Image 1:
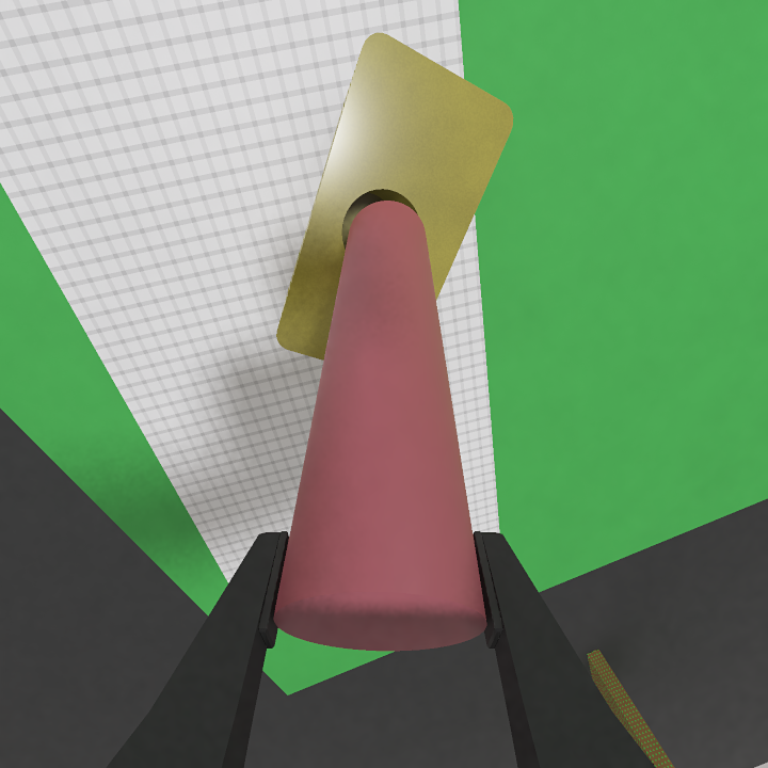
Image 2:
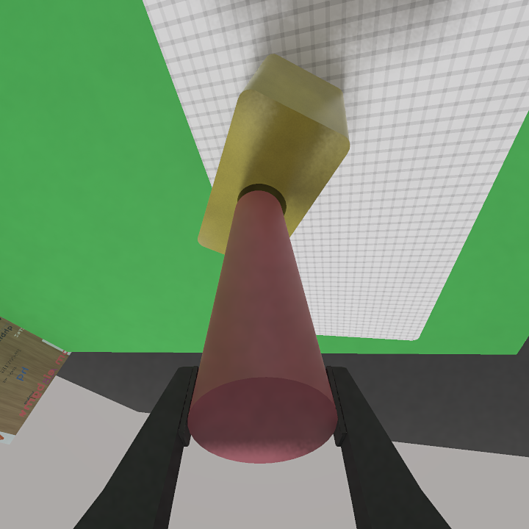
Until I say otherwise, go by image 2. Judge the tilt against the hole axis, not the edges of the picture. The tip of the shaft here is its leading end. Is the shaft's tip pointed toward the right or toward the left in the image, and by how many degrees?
Toward the left, 6°
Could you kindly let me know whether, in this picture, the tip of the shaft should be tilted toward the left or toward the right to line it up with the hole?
The tip should be tilted toward the right.
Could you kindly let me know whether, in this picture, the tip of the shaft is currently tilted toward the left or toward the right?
The tip is tilted toward the left.
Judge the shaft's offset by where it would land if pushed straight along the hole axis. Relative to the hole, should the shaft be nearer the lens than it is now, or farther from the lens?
Farther
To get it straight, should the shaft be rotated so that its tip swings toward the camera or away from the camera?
Toward the camera
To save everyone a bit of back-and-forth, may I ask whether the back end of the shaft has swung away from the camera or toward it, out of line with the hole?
Toward
